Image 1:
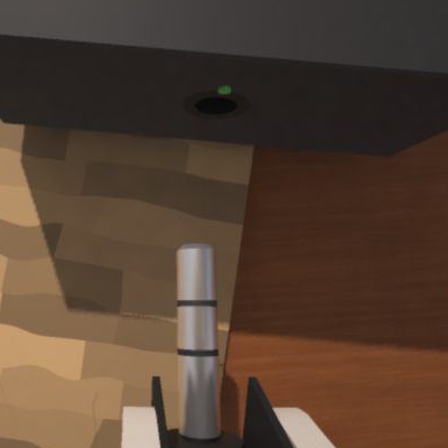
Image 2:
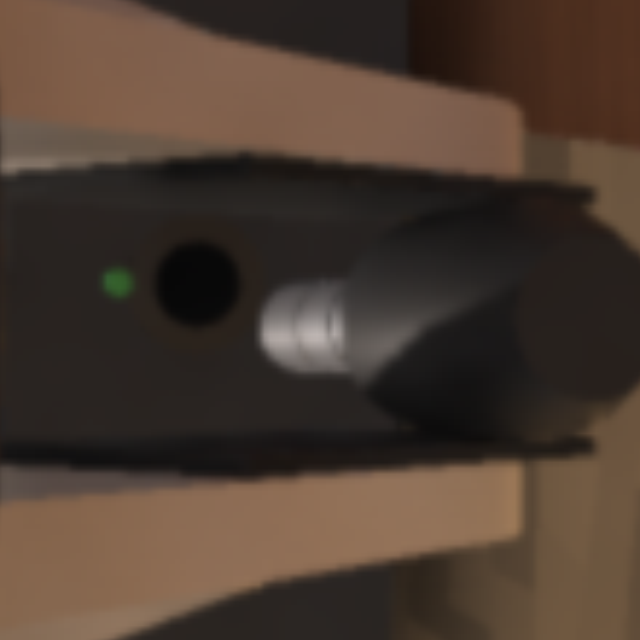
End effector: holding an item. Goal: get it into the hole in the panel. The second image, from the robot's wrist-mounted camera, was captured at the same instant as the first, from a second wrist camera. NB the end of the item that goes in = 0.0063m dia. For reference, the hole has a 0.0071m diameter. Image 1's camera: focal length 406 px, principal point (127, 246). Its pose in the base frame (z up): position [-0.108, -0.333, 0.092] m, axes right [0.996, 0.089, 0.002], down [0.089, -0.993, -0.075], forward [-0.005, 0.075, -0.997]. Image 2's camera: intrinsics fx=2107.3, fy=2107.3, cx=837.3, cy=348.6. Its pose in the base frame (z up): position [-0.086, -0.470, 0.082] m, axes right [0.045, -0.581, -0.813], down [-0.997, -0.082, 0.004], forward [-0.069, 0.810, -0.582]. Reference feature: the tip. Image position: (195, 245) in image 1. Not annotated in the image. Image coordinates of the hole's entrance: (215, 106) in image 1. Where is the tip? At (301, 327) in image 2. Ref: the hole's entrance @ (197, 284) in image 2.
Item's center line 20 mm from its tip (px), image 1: (198, 371)
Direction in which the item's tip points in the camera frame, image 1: [0.01, -0.99, 0.17]
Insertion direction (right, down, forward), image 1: [0.09, -0.99, 0.08]
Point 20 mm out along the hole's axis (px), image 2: (289, 299)
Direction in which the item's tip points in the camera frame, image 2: [-0.51, 0.00, 0.86]
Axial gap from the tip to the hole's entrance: 2.4 cm
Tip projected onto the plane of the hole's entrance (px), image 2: (188, 305)
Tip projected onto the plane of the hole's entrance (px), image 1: (206, 103)
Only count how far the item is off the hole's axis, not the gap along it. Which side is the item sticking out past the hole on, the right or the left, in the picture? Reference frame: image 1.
left
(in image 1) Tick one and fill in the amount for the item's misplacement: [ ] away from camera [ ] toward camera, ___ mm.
Toward camera, 1 mm
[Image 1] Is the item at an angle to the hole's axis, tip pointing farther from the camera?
Yes
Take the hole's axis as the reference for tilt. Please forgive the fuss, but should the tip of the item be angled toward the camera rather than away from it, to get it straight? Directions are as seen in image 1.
Yes
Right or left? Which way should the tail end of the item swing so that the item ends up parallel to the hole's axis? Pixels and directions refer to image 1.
Left
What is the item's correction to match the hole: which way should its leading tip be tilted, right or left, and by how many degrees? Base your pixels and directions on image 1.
Right, 6 degrees
